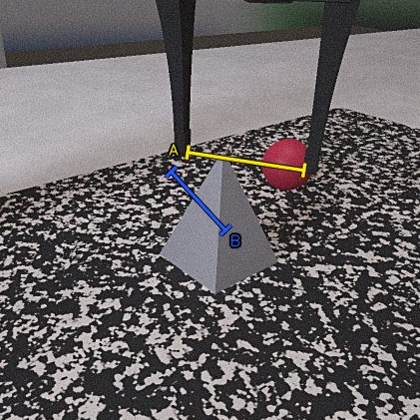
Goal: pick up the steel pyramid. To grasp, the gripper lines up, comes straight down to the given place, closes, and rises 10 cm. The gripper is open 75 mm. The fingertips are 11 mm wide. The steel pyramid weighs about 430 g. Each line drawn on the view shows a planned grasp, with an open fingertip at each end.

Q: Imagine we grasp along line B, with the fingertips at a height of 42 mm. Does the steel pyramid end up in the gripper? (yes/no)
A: no
